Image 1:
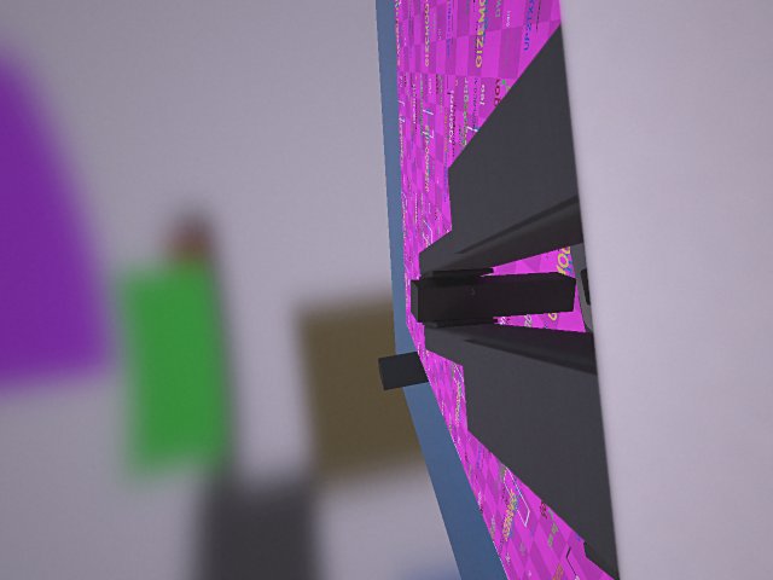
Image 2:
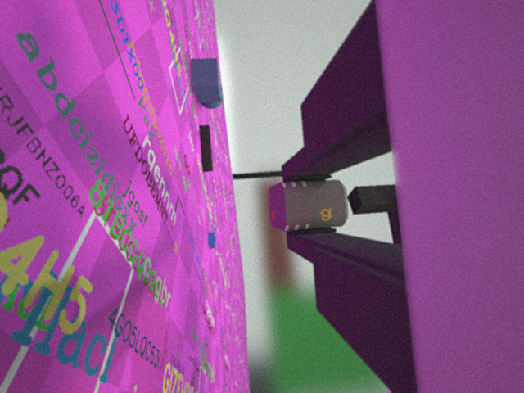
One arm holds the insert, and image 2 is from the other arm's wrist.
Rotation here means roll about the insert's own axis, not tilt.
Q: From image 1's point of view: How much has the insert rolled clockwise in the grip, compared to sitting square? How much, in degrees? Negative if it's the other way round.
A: +18
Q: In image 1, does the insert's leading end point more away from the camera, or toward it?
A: away
